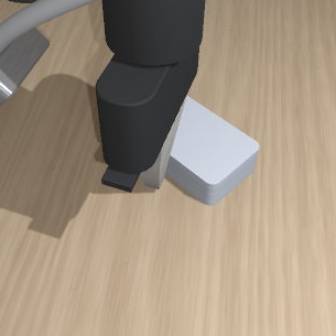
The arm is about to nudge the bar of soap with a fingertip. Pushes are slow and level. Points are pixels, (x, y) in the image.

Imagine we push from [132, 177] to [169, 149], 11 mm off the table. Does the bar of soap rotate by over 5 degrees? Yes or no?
Yes
